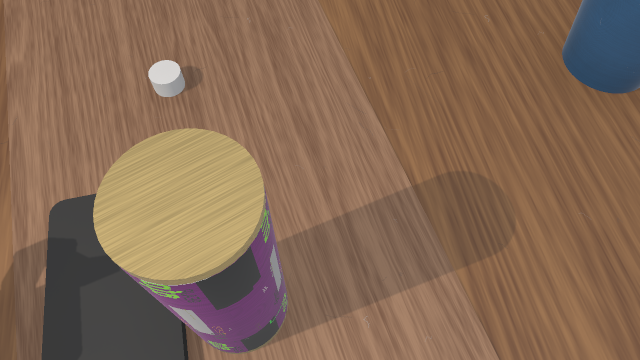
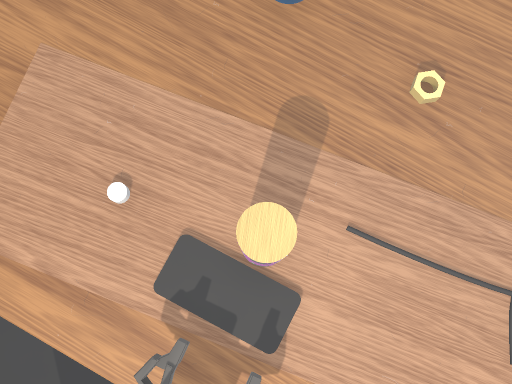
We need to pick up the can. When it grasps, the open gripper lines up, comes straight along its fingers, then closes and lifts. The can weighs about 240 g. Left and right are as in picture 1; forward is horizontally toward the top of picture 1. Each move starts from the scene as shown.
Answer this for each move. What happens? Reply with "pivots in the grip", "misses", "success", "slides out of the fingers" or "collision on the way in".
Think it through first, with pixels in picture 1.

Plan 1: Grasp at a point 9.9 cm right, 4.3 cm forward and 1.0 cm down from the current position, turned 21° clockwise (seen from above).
Open fingertips: (171, 344) and (203, 205)
Their height above the table: 5.7 cm
Way in: clear.
The fingers overlap it by 1.0 cm from their tips.
They meet a corner or a slope.
That's too steep for friction to hold.
Answer: slides out of the fingers

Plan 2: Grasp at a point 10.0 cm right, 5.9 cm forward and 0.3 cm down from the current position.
Open fingertips: (181, 173) and (203, 301)
Their height above the table: 6.4 cm
Way in: a finger hits the can at (165, 304).
Answer: collision on the way in
